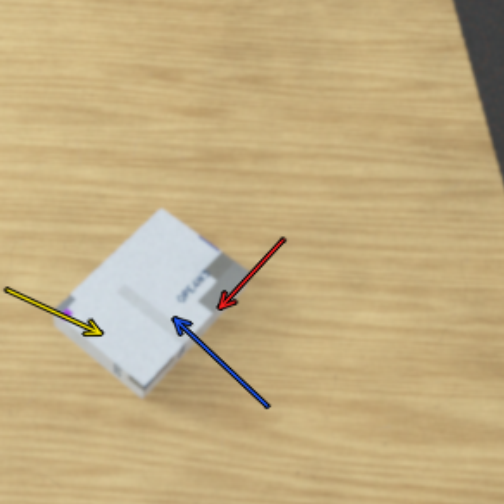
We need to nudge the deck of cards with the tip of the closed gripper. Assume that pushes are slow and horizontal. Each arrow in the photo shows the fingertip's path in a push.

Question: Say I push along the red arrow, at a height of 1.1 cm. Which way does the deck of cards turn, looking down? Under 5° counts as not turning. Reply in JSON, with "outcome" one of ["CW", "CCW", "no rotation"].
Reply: {"outcome": "CW"}
